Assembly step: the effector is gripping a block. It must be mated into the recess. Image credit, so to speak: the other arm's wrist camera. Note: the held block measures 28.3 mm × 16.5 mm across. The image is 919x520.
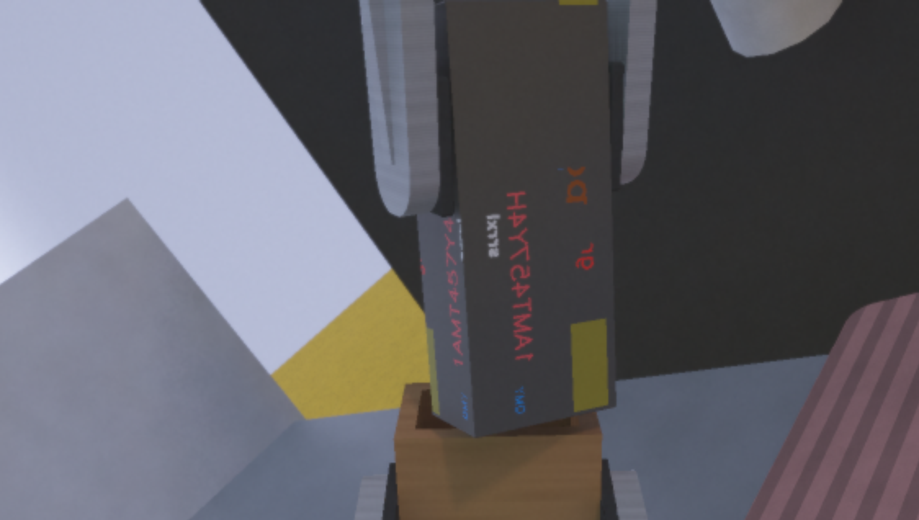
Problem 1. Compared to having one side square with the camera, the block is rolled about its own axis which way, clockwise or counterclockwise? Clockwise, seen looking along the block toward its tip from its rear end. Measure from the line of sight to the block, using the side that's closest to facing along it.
counterclockwise
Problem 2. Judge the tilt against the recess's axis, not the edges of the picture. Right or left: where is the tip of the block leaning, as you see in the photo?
right
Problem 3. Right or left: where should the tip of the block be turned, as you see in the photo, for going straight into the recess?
left
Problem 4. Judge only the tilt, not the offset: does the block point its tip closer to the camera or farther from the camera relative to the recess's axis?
closer
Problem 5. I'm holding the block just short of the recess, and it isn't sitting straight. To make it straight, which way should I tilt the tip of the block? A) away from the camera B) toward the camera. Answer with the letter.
A
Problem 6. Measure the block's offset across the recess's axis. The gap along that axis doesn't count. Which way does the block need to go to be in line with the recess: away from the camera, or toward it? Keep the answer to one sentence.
It needs to go away from the camera.
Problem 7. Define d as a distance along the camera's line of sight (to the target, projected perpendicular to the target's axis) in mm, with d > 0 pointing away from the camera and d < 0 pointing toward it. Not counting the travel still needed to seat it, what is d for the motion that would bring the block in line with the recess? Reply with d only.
11.9
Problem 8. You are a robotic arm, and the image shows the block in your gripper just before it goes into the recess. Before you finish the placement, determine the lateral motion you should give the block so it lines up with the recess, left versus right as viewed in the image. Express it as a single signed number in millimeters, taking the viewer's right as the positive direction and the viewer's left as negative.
-5.0 mm
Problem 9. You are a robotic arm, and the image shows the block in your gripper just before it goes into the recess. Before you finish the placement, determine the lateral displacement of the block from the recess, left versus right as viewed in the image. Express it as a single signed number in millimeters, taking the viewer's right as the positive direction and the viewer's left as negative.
+5.0 mm
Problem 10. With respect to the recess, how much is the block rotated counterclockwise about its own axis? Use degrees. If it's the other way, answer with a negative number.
+28
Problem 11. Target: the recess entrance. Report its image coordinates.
[496, 406]
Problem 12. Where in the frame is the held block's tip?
[523, 411]
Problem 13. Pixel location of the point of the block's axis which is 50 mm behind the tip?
[508, 120]
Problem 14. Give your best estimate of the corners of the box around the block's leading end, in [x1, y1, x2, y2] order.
[432, 388, 616, 439]
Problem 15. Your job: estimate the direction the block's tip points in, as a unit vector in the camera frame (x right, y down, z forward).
[0.07, 0.96, 0.26]
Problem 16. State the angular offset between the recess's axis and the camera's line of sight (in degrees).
66 degrees
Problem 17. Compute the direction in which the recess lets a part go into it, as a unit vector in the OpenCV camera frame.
[0.04, 0.92, 0.40]
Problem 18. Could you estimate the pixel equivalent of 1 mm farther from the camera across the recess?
2.1
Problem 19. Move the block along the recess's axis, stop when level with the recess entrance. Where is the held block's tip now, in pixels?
[523, 433]
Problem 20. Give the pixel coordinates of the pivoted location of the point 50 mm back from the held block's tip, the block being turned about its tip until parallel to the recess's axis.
[520, 122]
